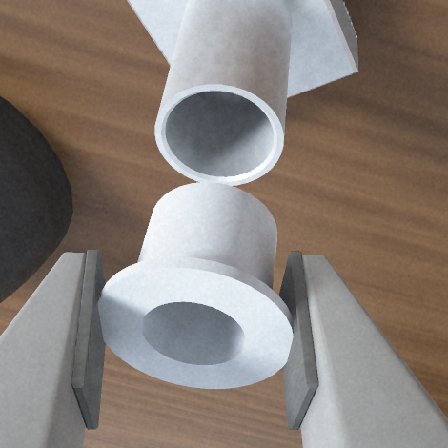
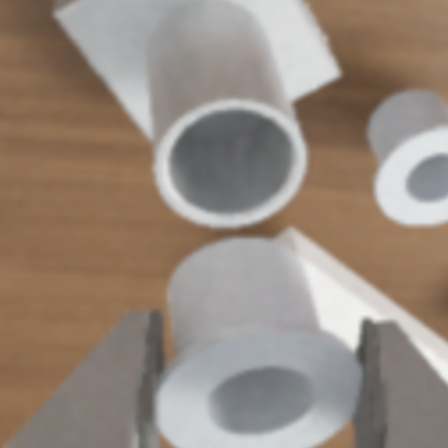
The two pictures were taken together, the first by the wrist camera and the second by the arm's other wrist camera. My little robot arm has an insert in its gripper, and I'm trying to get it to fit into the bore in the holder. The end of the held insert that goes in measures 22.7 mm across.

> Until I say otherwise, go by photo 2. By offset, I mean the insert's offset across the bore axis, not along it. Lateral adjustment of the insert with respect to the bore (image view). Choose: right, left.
Right

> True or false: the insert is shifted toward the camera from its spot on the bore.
False

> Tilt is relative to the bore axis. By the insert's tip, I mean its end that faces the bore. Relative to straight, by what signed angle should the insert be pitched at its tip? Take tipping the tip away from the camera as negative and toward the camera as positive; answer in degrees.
-5.1°
